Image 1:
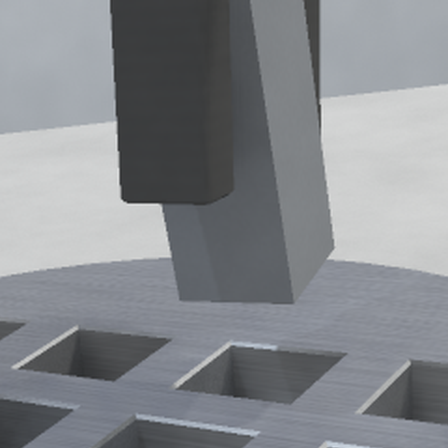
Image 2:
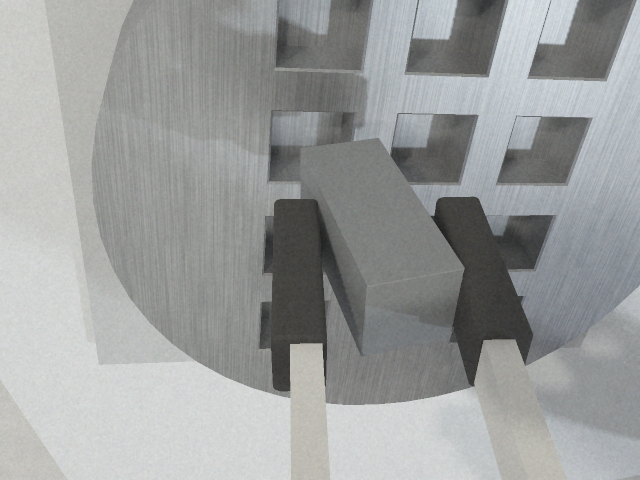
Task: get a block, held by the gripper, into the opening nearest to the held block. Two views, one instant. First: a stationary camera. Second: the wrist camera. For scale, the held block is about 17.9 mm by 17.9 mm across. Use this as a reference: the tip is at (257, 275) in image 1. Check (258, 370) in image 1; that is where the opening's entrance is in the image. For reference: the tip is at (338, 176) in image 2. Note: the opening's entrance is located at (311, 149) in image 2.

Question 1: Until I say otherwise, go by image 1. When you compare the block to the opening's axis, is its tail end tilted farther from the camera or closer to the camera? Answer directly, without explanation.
closer
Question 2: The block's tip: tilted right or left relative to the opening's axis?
right
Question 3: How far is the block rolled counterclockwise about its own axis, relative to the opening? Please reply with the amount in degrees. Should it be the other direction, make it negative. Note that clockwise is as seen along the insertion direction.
5
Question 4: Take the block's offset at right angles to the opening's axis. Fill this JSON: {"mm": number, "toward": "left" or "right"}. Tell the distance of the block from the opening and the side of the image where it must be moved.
{"mm": 1, "toward": "left"}
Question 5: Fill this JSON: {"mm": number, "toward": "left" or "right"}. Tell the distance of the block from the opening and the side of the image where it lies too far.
{"mm": 1, "toward": "right"}
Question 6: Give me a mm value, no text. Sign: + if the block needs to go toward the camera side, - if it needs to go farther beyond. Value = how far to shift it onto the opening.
-5
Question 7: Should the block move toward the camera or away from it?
away
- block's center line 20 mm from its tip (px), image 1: (238, 150)
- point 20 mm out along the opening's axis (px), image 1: (249, 250)
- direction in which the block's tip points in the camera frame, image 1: [0.23, 0.84, 0.49]
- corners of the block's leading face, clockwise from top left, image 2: (300, 147), (378, 137), (373, 202), (300, 213)
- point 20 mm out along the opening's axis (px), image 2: (322, 194)
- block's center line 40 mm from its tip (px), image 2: (401, 294)
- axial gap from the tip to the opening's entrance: 17 mm
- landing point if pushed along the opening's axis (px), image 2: (327, 138)
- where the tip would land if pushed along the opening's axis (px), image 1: (265, 382)
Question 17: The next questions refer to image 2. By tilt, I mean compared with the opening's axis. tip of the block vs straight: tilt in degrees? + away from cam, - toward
-3°
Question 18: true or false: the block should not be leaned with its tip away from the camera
false
